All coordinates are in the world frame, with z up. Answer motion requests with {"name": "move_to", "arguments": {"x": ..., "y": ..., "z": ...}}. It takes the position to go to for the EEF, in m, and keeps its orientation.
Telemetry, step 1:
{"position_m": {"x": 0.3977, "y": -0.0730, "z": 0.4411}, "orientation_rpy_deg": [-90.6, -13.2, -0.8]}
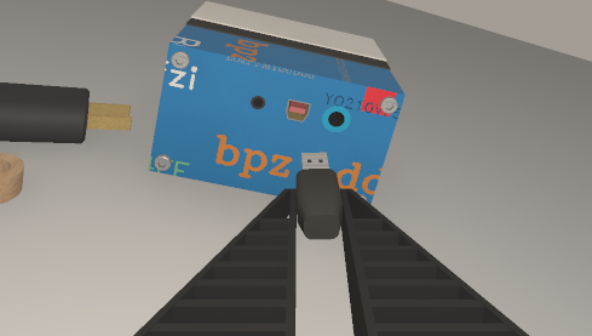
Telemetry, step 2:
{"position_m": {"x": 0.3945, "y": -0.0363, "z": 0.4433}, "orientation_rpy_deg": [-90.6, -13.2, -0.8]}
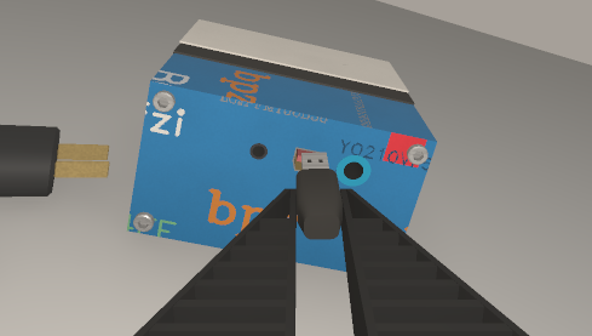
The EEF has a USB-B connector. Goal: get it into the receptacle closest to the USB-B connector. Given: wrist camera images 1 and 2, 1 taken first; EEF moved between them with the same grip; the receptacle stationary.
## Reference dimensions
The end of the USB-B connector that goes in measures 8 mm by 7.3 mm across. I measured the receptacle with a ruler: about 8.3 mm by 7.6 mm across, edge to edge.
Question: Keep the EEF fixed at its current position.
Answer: {"name": "move_to", "arguments": {"x": 0.3945, "y": -0.0363, "z": 0.4433}}
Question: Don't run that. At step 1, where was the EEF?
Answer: {"x": 0.3977, "y": -0.0730, "z": 0.4411}
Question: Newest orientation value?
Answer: [-90.6, -13.2, -0.8]
